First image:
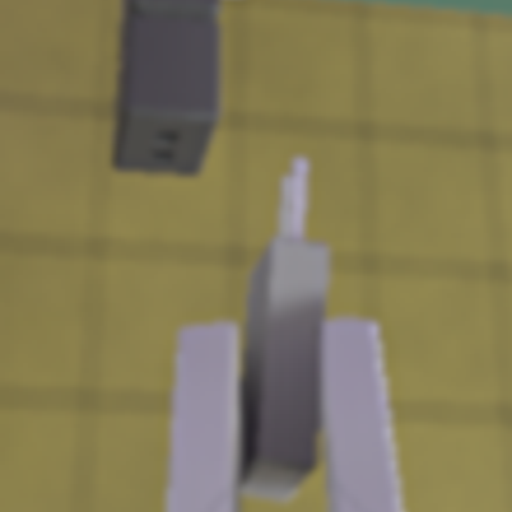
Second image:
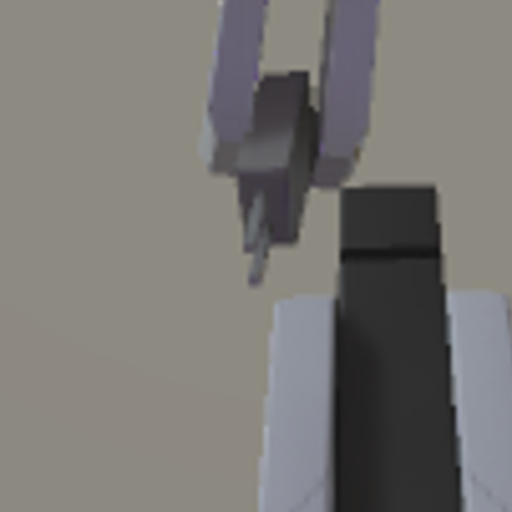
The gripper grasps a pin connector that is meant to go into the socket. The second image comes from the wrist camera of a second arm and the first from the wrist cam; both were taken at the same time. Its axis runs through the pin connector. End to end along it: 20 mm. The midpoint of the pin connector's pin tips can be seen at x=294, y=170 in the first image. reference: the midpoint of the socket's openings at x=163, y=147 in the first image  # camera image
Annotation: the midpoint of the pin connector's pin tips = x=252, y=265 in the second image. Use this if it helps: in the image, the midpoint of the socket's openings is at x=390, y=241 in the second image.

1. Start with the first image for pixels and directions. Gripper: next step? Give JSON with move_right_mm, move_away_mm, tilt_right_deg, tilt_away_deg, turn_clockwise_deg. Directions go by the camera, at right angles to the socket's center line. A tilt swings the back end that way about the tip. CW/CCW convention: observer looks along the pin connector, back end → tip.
{"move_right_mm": -8.6, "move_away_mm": -2.9, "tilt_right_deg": 5, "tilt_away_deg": 2, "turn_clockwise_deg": -5}
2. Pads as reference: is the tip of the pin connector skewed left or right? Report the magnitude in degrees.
Right, 6 degrees
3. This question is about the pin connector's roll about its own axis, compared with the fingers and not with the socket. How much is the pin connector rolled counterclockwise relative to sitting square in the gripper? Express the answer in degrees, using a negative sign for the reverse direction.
-16
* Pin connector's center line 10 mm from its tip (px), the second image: x=273, y=178
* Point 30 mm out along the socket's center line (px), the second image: x=383, y=29
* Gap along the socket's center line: 0.2 mm
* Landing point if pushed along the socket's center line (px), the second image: x=251, y=267
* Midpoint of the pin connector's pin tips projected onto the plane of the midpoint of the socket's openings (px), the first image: x=294, y=168
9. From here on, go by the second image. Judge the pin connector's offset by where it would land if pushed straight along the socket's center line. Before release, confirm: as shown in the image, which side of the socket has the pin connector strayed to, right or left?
Left
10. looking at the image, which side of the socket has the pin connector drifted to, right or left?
left
